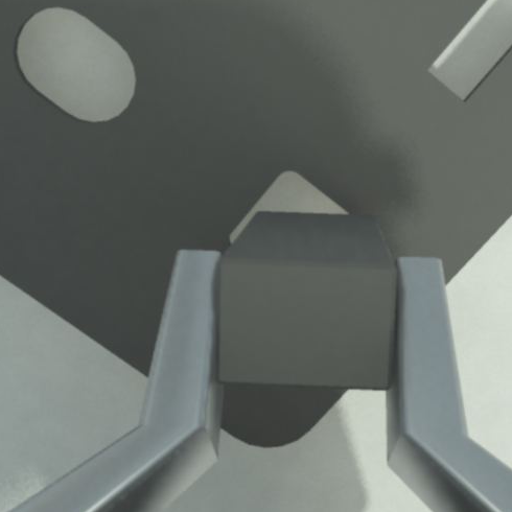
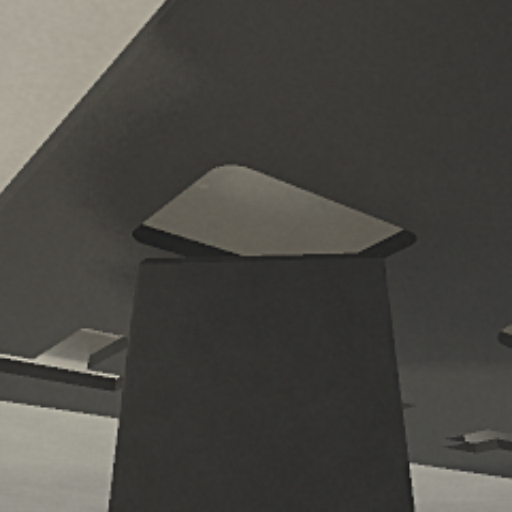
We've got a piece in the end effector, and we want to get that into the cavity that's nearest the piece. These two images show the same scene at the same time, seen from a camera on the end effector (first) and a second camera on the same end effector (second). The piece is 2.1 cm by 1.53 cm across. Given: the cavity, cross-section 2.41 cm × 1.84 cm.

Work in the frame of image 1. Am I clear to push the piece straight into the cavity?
No. Swing the piece's back end 11 deg away from the camera, pivoting on its tip. Twist it 37 deg clockwise, as seen from its back end. Then push it straight in.

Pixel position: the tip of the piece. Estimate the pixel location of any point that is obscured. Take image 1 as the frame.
(314, 256)

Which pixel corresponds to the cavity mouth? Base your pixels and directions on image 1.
(308, 246)

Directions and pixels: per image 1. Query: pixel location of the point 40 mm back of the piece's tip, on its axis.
(306, 311)

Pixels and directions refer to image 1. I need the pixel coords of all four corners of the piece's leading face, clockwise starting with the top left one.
(258, 213), (373, 217), (369, 298), (256, 293)

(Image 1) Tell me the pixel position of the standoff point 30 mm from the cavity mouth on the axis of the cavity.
(305, 317)

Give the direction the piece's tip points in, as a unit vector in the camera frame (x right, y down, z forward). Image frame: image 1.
[0.02, -0.13, 0.99]

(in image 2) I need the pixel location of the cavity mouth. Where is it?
(275, 238)

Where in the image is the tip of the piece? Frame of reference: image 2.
(263, 272)

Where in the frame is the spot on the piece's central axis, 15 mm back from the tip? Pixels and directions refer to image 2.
(264, 479)

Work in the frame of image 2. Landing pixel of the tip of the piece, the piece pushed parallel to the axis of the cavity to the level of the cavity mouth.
(264, 235)

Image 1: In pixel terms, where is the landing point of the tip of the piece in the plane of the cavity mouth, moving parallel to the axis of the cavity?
(314, 249)
